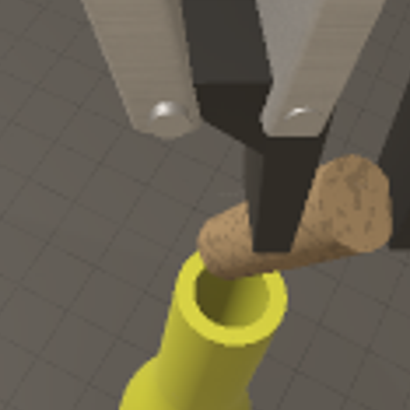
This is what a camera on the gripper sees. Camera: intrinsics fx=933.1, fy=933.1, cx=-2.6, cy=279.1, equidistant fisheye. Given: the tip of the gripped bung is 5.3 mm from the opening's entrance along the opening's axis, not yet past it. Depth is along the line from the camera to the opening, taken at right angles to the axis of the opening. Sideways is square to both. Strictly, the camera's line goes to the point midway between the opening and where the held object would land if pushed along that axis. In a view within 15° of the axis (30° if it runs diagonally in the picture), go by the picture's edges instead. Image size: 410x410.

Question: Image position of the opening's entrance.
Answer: x=231, y=293
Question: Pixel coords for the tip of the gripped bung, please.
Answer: x=226, y=247
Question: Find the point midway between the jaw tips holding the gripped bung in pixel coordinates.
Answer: x=332, y=211
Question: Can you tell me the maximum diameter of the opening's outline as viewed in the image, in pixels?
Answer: 77
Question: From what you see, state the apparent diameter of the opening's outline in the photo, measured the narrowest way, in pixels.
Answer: 68
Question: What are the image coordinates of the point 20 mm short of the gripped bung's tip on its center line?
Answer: x=289, y=226
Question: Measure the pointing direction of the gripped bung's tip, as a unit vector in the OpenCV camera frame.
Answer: [-0.28, 0.13, 0.95]
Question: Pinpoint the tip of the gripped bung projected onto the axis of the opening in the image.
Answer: x=236, y=279
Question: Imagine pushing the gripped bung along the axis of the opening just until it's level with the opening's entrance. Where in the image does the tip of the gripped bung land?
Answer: x=222, y=261
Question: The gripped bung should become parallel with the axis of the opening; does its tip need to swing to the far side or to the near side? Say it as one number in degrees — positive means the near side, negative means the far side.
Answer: 10
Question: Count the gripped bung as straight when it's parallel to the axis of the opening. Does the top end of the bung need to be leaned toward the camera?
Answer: No
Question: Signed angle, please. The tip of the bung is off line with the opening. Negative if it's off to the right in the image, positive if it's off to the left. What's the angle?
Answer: 25°
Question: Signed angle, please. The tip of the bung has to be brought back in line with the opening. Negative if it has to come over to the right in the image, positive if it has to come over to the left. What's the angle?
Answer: -25°
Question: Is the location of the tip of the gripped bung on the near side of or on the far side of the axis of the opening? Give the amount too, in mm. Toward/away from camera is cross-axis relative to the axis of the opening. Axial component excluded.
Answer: 5.5 mm to the far side
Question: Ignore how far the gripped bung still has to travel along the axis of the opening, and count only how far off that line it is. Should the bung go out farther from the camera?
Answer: No
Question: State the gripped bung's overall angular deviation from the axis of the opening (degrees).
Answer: 27
